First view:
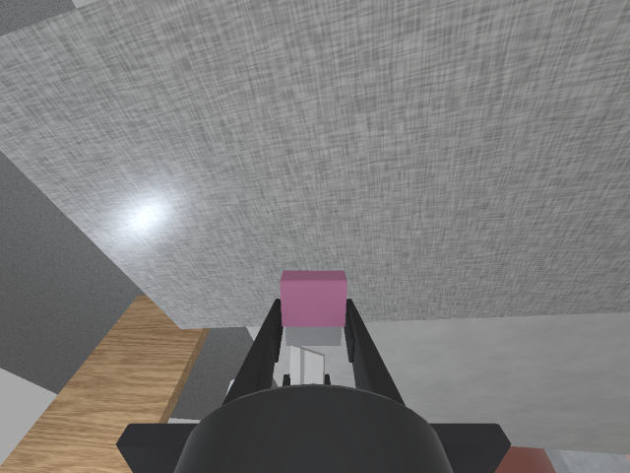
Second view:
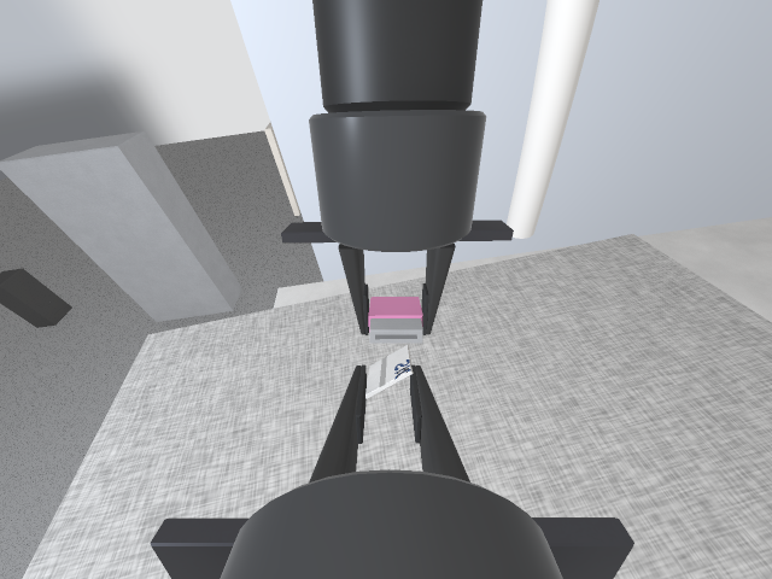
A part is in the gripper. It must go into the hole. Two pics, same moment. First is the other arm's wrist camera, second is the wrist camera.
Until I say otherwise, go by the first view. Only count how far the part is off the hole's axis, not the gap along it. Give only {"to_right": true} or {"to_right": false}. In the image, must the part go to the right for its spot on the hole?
{"to_right": true}

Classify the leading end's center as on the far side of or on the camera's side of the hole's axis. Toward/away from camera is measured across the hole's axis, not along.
Far side

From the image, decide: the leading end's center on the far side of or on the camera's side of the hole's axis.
Far side

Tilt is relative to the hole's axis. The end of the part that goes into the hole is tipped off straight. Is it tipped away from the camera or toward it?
away

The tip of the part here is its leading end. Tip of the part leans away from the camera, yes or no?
Yes

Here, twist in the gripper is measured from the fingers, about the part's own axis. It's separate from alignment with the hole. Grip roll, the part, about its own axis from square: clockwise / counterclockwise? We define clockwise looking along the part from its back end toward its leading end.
Counterclockwise

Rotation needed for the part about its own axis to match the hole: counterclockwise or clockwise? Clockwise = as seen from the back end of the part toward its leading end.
Clockwise

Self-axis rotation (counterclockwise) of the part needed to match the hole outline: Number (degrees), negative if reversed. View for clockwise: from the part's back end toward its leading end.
-31
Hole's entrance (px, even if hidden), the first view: x=313, y=340
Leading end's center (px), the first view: x=307, y=349
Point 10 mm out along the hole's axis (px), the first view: x=313, y=353
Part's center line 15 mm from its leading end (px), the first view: x=306, y=373
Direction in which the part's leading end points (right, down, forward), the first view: [0.02, -1.00, -0.05]
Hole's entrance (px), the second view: x=396, y=337
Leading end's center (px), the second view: x=389, y=356
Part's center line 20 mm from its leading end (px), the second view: x=388, y=372
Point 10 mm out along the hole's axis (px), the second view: x=396, y=347
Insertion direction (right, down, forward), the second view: [0.01, -0.39, 0.92]
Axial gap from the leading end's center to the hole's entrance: 1.17 cm
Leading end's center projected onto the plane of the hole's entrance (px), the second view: x=389, y=344
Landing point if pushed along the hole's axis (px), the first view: x=306, y=333

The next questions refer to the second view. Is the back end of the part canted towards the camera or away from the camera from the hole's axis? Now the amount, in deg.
15° towards

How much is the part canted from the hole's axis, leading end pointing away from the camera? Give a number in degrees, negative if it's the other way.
15
